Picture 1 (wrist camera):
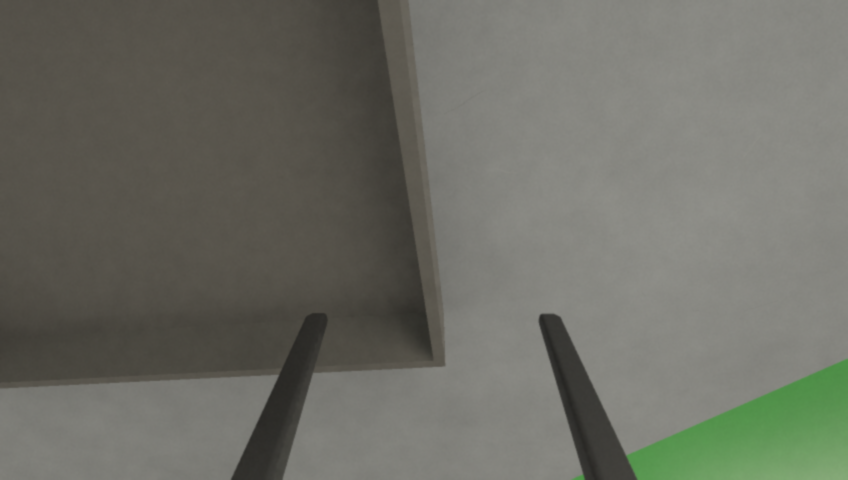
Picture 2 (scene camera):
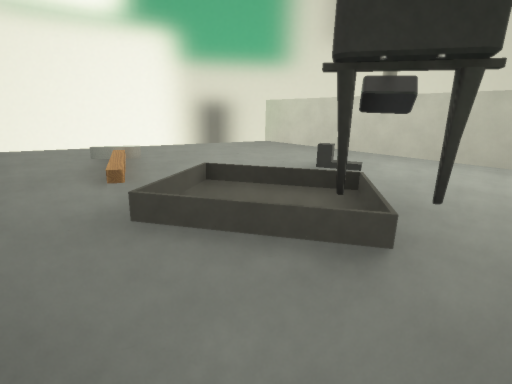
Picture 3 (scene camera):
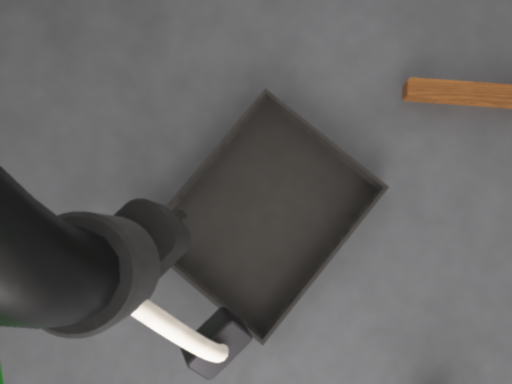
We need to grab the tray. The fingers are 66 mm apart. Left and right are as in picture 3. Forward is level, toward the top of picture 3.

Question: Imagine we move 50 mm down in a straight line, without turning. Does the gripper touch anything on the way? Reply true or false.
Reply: true
